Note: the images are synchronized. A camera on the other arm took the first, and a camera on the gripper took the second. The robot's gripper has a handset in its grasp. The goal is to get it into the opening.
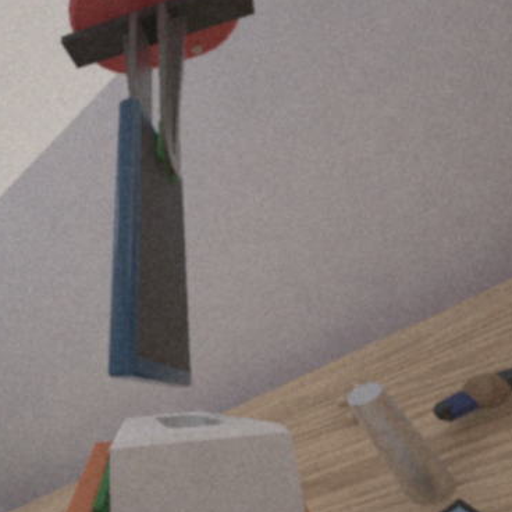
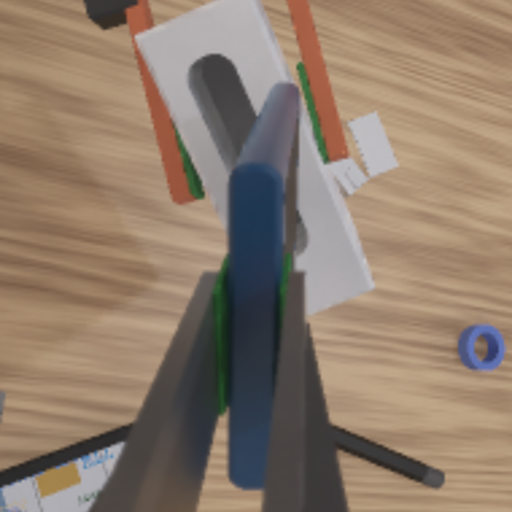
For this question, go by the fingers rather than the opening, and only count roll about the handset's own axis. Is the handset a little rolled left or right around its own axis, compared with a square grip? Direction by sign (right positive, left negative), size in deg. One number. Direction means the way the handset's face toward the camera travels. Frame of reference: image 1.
-2
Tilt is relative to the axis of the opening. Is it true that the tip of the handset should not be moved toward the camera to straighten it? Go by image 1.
Yes
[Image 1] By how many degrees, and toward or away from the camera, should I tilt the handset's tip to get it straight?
2 degrees, away from the camera.
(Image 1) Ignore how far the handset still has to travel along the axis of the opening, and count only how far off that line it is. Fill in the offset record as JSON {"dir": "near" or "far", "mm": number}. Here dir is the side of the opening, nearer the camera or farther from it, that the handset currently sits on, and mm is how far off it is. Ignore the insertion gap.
{"dir": "far", "mm": 7.8}
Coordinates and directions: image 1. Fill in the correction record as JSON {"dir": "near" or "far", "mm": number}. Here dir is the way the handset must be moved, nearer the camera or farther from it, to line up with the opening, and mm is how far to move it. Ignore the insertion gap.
{"dir": "near", "mm": 7.8}
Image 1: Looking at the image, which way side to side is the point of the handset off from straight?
Left
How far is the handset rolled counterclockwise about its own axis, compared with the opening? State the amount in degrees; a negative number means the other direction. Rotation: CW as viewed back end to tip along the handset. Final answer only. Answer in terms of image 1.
-25
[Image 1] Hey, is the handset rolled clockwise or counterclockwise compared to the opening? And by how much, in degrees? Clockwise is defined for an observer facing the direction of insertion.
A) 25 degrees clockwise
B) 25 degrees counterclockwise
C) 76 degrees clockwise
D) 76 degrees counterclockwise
A
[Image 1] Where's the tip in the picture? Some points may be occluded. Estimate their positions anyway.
(157, 383)
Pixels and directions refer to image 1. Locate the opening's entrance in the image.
(183, 419)
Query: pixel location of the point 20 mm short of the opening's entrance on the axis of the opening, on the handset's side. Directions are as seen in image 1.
(177, 350)
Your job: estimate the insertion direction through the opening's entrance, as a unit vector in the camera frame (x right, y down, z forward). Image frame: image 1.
[0.08, 0.93, -0.35]
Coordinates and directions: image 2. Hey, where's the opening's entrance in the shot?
(249, 161)
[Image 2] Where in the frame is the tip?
(282, 187)
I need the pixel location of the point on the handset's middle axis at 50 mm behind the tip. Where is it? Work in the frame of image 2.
(271, 246)
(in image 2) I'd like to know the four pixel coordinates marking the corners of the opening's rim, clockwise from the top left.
(179, 67), (226, 46), (315, 248), (271, 266)
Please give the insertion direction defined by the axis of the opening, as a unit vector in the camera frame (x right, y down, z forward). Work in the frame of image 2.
[-0.04, -0.29, 0.96]
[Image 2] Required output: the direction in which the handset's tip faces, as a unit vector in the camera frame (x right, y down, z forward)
[0.00, -0.33, 0.94]
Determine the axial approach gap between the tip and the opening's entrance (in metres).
0.0110 m
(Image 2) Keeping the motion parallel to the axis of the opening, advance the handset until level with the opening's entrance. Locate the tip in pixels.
(282, 179)
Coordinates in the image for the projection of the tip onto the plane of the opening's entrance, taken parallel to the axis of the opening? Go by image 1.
(159, 420)
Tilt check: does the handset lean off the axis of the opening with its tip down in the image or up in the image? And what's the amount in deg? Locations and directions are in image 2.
Up, 3 degrees
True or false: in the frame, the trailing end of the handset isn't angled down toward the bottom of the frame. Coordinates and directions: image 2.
False
